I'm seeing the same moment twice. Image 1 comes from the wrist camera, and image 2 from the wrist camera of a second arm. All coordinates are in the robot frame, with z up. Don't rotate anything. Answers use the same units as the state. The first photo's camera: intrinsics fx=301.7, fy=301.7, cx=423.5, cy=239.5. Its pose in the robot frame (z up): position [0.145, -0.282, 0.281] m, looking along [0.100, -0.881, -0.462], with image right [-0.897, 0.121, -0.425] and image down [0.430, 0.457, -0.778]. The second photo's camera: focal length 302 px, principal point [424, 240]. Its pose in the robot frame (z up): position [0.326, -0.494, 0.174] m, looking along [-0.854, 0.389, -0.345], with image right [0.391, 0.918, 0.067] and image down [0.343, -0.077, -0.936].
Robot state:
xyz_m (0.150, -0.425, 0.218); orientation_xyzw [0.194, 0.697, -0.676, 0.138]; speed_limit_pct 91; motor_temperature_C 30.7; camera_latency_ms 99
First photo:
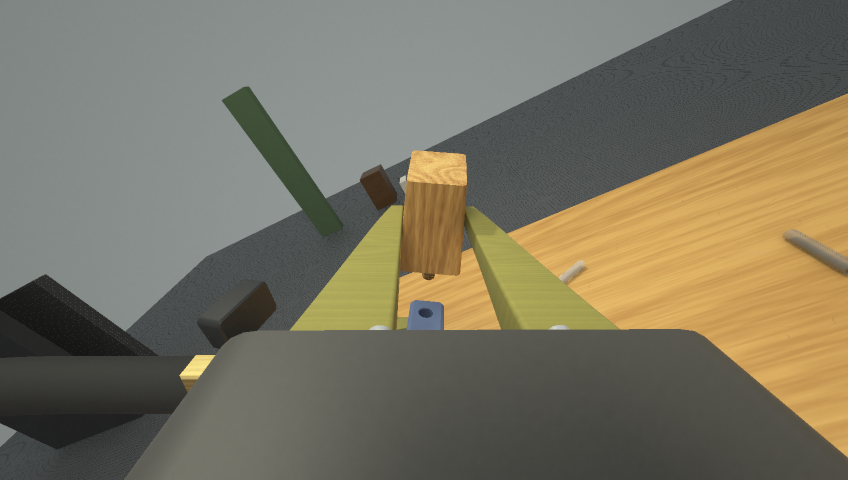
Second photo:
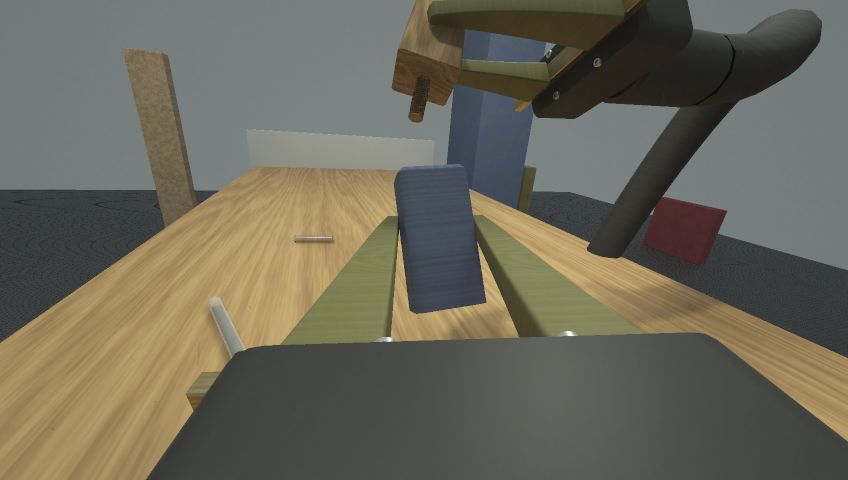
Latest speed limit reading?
91%
